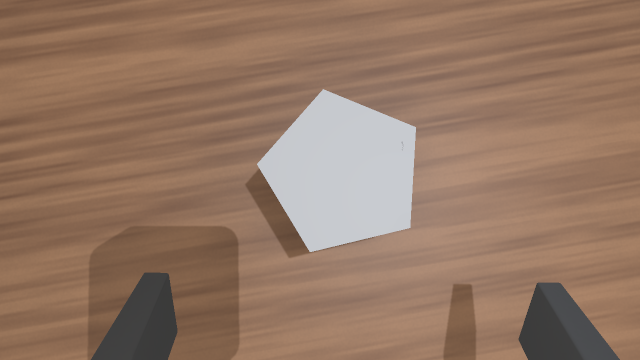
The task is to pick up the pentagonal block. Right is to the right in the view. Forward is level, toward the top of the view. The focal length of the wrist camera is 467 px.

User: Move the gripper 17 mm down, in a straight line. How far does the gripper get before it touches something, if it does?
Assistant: All the way

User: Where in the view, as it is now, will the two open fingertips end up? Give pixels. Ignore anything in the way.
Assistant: [191, 294] and [498, 301]

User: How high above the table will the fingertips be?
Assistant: 22 mm

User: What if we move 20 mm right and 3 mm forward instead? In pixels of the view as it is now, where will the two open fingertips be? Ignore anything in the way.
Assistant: [259, 289] and [609, 298]

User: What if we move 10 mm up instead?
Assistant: [160, 311] and [547, 320]

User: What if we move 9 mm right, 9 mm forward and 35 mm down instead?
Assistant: [235, 256] and [500, 262]

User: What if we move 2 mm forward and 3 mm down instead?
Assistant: [178, 292] and [520, 300]

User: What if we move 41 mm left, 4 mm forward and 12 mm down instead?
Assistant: [25, 279] and [346, 287]

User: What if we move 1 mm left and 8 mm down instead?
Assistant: [176, 299] and [506, 307]
